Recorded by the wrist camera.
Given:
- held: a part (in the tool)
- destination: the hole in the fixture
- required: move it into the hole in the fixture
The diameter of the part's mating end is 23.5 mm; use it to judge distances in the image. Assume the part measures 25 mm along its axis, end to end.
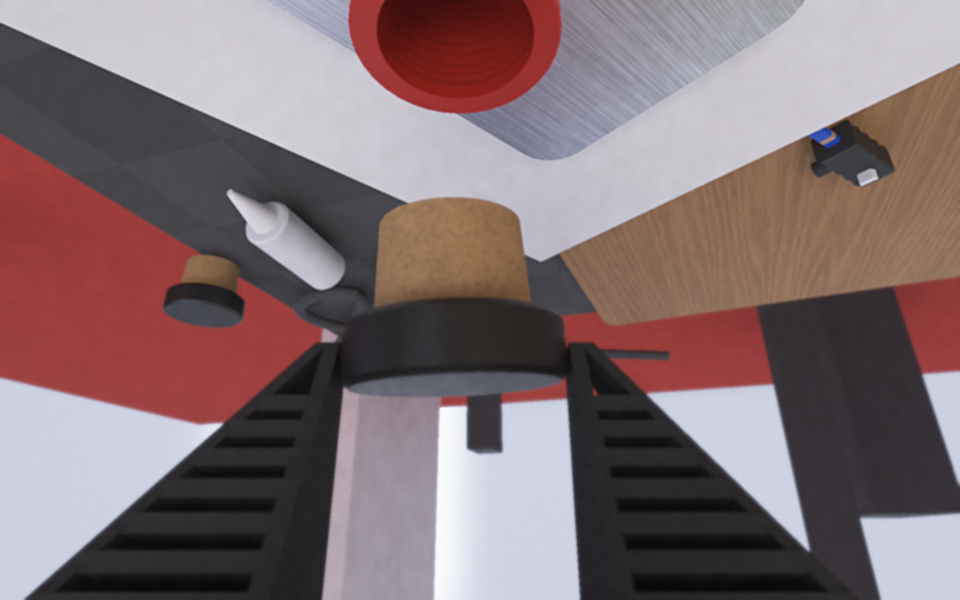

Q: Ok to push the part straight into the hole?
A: Not yet. Tilt the part's back end 3.2 deg to the left and 8.3 deg nearer to the camera, pivoting on its leading end. Move the part 14 mm nearer to the camera. Then push it straight in.
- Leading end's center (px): [450, 227]
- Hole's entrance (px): [455, 40]
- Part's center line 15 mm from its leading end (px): [453, 320]
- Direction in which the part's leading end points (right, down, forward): [-0.05, -0.97, 0.26]
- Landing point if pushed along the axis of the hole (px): [453, 105]
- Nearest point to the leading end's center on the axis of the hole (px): [452, 174]
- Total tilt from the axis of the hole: 8.9 deg
